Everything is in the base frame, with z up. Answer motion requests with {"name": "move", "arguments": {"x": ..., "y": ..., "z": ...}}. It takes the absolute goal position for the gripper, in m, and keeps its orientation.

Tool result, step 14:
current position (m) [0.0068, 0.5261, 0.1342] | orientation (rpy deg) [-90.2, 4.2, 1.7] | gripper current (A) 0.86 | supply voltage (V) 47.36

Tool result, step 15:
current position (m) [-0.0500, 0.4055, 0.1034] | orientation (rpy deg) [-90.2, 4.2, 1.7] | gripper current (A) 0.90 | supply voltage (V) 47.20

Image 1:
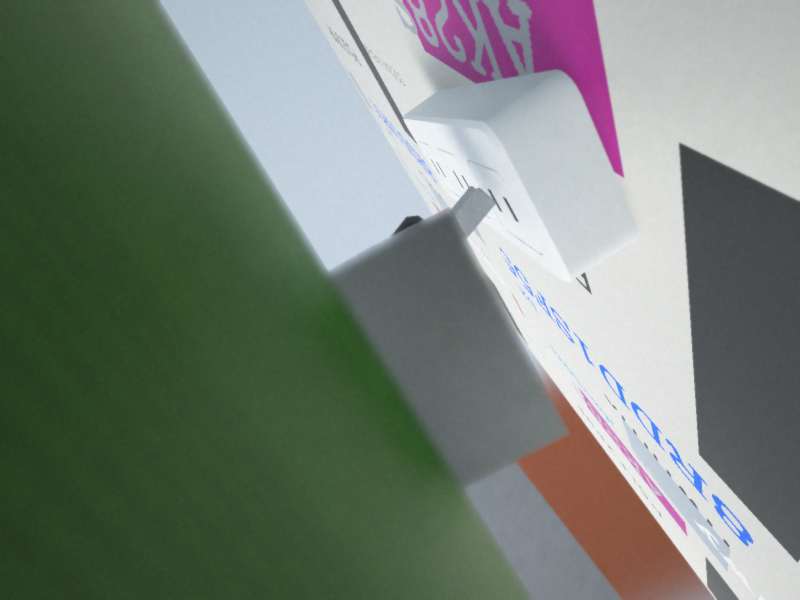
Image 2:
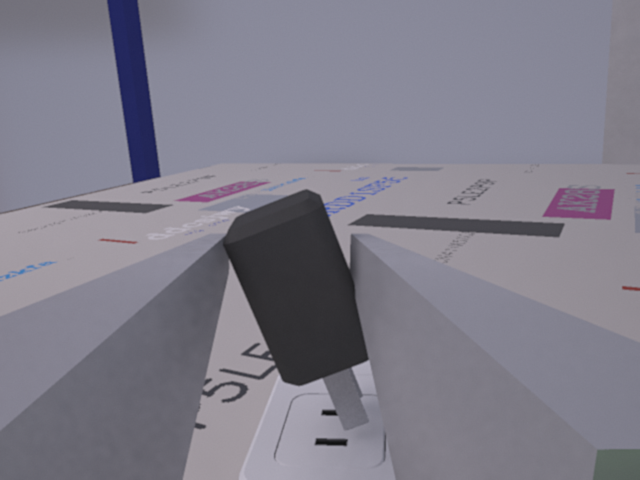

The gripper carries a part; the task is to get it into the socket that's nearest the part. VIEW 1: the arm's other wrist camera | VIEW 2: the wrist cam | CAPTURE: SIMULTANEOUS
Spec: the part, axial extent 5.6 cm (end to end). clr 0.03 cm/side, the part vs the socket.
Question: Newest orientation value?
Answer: [-90.2, 4.2, 1.7]
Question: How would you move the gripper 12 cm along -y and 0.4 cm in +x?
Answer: {"name": "move", "arguments": {"x": -0.0460, "y": 0.2855, "z": 0.1034}}
